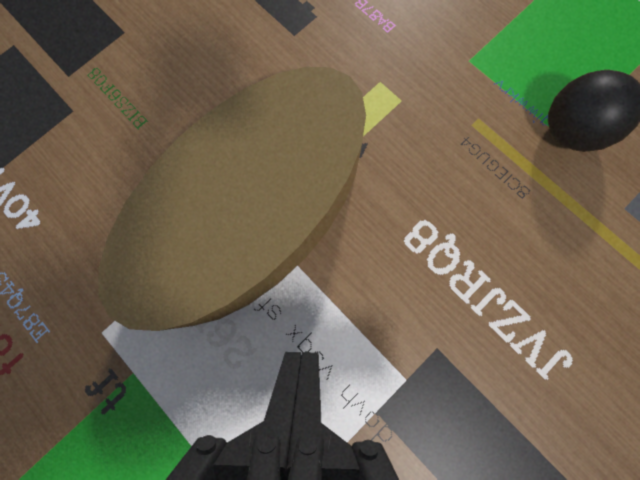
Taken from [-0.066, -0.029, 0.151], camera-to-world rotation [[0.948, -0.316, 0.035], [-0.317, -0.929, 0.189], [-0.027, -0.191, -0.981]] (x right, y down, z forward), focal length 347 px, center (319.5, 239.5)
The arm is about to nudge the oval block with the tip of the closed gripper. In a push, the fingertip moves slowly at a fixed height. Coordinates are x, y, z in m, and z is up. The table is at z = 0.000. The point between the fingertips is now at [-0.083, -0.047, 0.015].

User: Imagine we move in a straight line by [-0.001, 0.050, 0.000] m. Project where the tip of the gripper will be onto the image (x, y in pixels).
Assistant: [260, 246]

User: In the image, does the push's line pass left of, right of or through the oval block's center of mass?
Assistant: Through it

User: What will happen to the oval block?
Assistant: It slides along with almost no turn.
